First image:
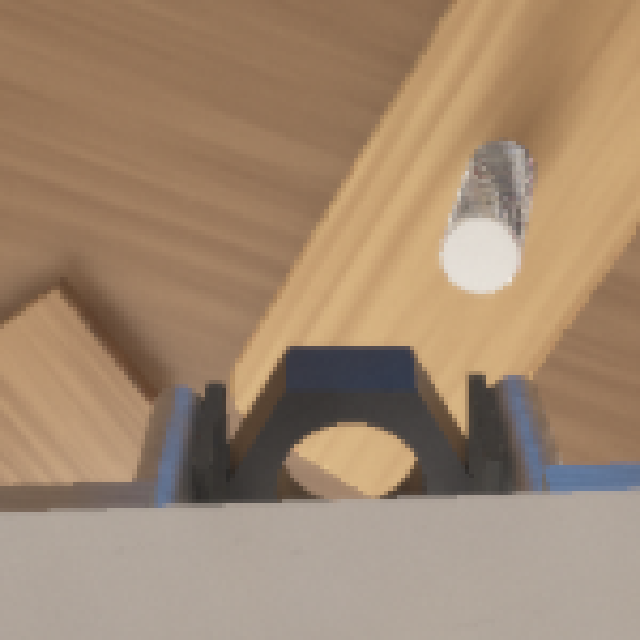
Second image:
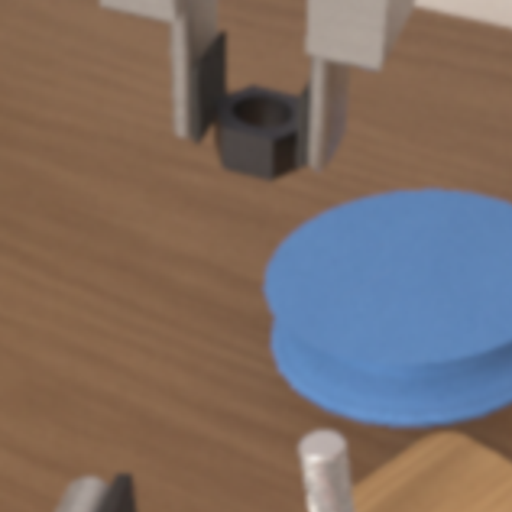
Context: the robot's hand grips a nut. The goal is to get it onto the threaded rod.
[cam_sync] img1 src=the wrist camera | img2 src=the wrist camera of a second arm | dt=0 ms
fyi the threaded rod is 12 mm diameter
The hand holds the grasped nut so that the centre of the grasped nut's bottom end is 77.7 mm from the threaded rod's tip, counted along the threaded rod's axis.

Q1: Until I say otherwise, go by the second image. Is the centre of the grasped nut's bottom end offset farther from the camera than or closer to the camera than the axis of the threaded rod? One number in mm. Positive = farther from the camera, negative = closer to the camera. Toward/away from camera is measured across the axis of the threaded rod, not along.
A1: 9

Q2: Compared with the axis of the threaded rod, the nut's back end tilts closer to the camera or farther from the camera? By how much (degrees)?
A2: closer, 4°

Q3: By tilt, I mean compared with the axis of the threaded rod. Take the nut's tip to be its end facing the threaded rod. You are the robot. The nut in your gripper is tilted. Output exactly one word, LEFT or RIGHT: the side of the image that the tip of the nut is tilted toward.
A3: LEFT

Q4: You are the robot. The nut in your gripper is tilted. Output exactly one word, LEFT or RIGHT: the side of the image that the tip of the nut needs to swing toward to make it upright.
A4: RIGHT
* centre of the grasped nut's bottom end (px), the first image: (349, 440)
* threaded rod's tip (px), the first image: (480, 256)
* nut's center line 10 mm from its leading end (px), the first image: (351, 490)
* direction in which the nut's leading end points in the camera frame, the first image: [-0.06, -0.45, 0.89]
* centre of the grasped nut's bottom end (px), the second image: (261, 153)
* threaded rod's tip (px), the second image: (322, 444)
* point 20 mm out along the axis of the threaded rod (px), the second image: (312, 383)
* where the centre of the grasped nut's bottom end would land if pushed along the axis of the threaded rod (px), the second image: (307, 424)
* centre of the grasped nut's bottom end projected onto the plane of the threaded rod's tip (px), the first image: (437, 206)
